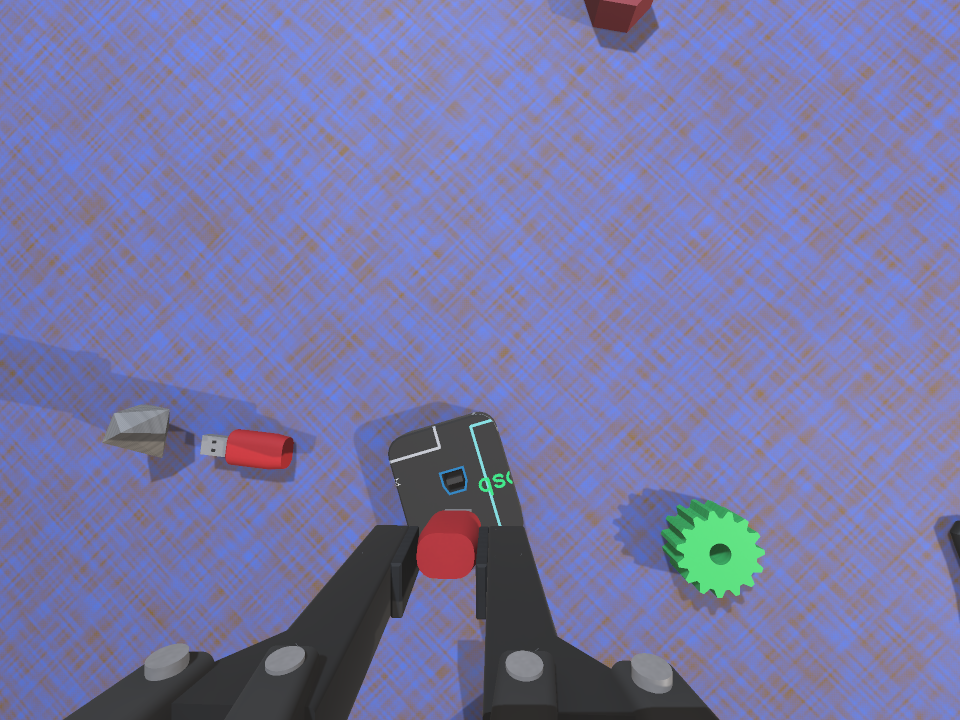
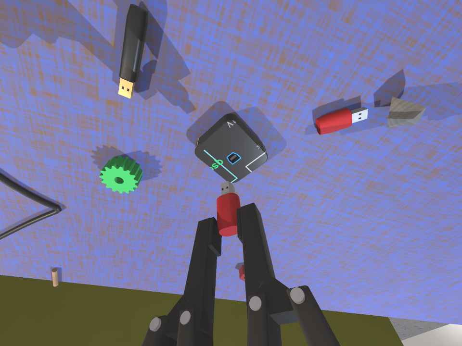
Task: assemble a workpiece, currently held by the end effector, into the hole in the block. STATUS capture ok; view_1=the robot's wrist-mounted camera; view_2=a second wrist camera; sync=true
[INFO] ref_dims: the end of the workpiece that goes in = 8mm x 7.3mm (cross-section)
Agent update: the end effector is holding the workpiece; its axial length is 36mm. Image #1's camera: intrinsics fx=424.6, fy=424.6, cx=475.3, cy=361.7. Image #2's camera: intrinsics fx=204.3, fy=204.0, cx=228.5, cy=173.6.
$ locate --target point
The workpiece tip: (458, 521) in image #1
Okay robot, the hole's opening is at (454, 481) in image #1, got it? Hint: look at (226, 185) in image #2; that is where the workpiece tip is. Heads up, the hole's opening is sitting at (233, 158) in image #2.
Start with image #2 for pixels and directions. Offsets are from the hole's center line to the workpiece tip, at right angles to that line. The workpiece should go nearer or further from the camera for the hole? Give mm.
Further, 1.3 mm.
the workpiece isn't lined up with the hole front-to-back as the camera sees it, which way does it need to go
back, away from the camera
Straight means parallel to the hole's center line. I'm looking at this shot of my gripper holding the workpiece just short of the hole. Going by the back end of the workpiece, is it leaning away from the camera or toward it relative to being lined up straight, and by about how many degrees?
Away from the camera, 6°
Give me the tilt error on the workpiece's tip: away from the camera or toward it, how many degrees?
Toward the camera, 6°
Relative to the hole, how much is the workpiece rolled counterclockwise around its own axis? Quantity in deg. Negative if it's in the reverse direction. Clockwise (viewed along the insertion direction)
-16
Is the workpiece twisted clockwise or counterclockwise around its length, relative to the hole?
clockwise
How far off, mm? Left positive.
6.1 mm
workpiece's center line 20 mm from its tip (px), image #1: (452, 537)
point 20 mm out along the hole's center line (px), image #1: (448, 494)
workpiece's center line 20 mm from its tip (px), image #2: (228, 208)
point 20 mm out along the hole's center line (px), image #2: (234, 172)
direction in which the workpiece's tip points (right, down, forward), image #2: [-0.06, -0.70, 0.71]
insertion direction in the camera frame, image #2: [-0.03, -0.62, 0.79]
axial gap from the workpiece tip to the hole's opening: 35.8 mm
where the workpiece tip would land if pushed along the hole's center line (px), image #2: (226, 157)
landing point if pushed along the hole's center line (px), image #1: (467, 490)
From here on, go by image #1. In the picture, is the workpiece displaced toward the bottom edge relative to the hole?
Yes
